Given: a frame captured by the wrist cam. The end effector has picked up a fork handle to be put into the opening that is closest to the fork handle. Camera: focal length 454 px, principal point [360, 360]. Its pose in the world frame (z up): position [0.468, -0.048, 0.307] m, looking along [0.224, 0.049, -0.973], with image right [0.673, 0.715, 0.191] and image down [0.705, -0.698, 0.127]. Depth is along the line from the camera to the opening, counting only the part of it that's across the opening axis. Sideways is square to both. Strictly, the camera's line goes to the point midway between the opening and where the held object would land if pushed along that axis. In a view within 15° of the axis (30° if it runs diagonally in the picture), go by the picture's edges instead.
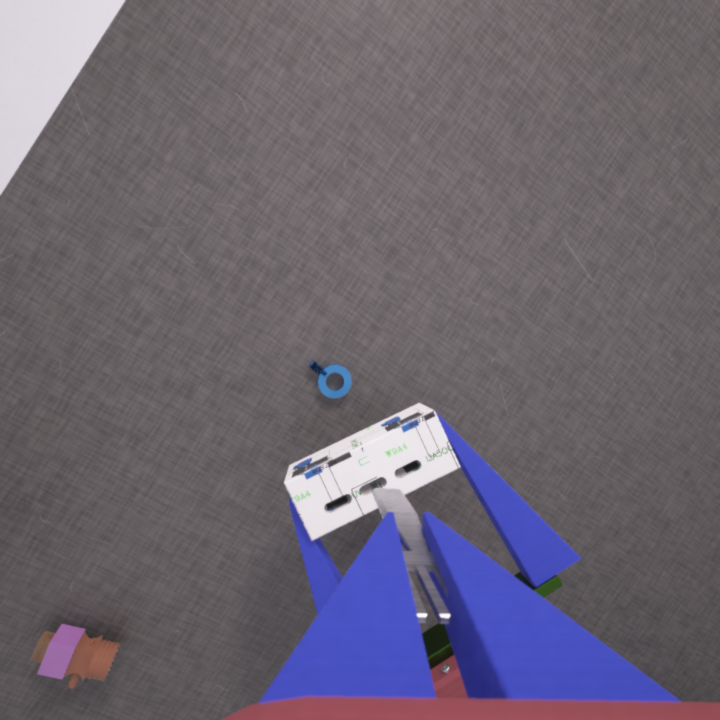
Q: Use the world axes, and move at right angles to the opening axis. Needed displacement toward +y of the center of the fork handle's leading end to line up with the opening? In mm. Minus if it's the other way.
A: -5.5

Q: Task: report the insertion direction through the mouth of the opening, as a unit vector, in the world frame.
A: [0.16, 0.00, -0.99]

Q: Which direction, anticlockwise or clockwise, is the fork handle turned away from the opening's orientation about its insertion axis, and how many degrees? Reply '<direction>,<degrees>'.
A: clockwise,29

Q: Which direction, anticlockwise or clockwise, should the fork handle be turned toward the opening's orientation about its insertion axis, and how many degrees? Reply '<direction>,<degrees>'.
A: anticlockwise,29

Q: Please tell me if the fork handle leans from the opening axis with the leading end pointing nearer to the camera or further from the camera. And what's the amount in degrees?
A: Further, 3°

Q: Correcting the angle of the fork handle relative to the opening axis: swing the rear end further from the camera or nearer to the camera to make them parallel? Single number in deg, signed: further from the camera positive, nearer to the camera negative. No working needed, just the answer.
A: +3

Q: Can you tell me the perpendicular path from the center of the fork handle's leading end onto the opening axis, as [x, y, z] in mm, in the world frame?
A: [0.2, -5.5, 0.0]

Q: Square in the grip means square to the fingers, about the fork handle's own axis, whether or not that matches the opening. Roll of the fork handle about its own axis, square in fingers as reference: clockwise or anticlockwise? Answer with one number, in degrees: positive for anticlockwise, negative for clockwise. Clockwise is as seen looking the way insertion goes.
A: -3

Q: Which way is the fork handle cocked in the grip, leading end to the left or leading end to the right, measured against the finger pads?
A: Left

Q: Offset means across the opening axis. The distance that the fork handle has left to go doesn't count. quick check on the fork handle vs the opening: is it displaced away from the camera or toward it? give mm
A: toward the camera, 2.2 mm

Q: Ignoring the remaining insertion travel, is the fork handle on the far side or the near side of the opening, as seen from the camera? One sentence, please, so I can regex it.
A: It is on the near side.

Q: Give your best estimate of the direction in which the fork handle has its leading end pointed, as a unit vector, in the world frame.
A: [0.20, -0.03, -0.98]

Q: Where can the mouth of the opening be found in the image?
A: [373, 486]

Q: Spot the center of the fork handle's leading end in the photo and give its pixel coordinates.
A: [386, 491]

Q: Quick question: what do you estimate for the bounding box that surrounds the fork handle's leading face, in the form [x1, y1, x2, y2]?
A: [377, 487, 395, 494]

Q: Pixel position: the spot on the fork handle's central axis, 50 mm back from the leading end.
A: [404, 524]

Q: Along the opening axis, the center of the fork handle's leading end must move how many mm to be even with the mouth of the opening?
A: 21.8 mm

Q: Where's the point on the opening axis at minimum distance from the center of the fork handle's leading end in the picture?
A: [378, 499]

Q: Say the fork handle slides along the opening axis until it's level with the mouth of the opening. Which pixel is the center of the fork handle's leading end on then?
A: [380, 478]
